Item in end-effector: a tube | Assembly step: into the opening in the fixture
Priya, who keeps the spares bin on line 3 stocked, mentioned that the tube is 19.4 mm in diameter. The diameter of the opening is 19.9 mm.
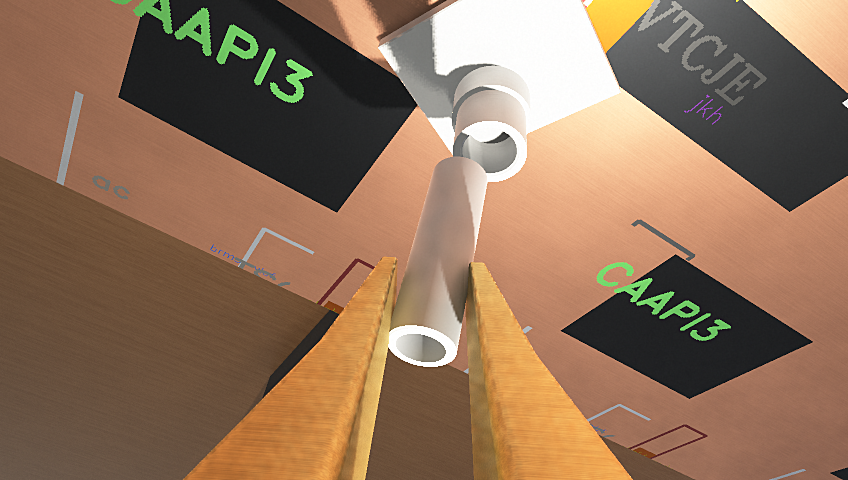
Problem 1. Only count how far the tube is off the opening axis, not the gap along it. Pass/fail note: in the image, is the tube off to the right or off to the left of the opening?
Off to the left
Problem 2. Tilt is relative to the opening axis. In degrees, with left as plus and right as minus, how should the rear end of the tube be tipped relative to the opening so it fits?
-5°
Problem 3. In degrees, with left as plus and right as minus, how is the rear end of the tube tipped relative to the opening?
+5°
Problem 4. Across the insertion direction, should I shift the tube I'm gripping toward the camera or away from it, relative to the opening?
I should shift it toward the camera.
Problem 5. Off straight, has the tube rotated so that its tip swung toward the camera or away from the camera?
Toward the camera
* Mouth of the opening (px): (489, 153)
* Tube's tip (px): (459, 178)
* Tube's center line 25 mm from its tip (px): (448, 229)
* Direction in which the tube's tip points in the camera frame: [0.19, -0.72, 0.66]
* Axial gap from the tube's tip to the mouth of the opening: 14 mm
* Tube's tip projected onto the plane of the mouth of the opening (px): (462, 155)
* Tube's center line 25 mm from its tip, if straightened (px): (454, 226)
